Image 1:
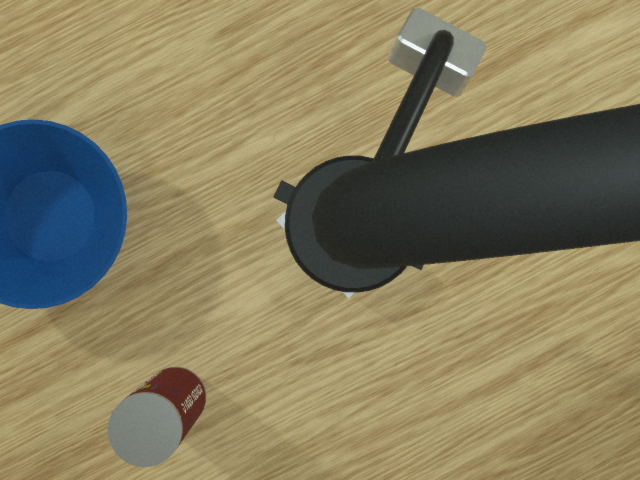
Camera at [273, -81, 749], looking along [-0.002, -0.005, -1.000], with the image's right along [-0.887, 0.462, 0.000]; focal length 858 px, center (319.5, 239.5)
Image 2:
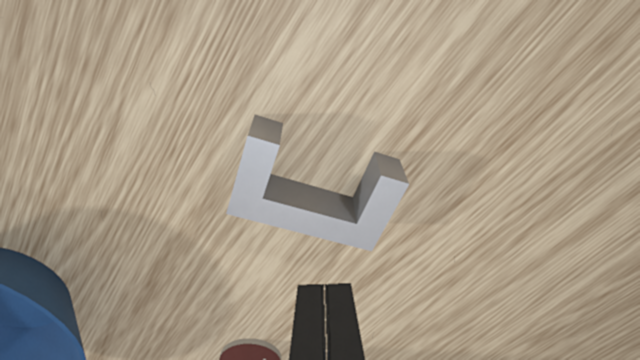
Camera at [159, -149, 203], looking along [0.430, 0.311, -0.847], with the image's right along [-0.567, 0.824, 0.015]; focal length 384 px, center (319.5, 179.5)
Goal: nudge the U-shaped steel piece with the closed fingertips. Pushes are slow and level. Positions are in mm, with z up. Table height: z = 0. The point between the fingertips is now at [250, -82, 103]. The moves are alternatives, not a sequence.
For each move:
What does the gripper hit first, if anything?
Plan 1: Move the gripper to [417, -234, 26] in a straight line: The bowl
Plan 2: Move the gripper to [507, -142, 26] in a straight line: The bowl
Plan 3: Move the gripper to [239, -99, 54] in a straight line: Nothing
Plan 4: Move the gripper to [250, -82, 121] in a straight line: Nothing
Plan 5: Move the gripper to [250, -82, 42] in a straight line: Nothing
